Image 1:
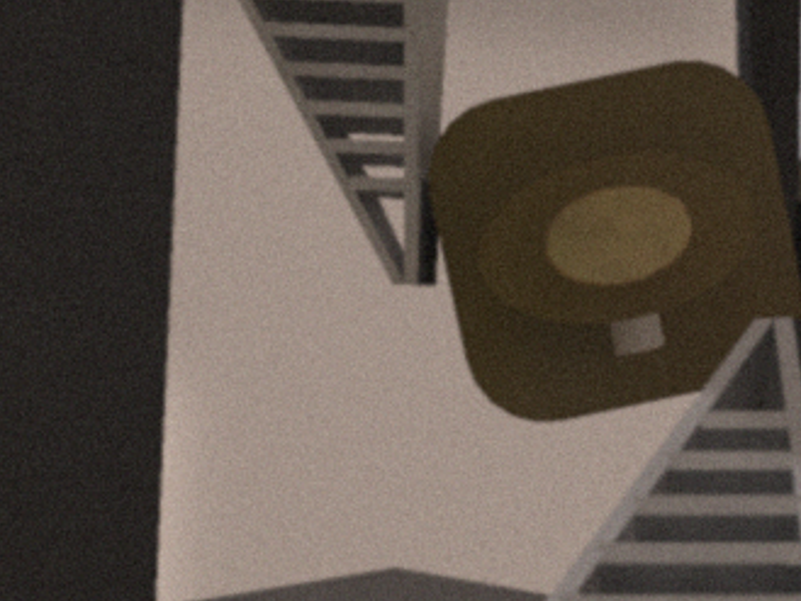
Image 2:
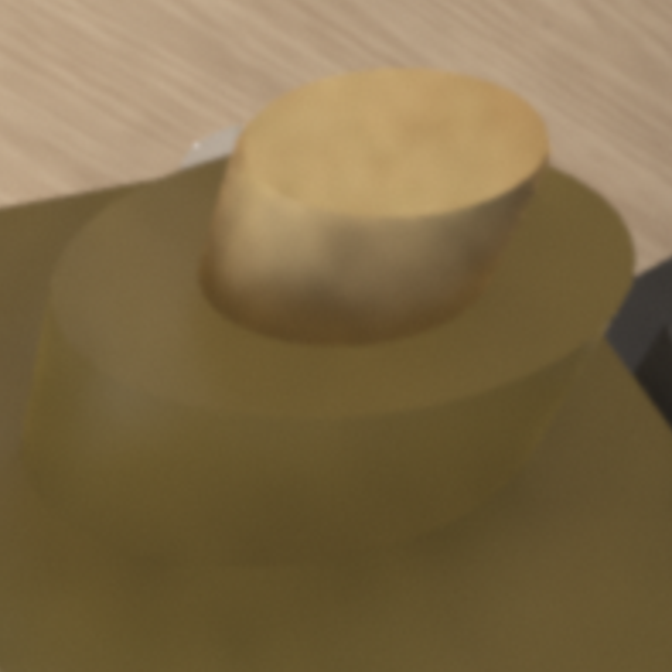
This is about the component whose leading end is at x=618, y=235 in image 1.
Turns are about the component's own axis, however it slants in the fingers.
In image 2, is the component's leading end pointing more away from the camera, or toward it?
toward
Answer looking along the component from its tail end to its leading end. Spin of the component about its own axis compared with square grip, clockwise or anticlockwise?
clockwise
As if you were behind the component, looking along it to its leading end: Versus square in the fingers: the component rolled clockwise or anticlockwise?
clockwise
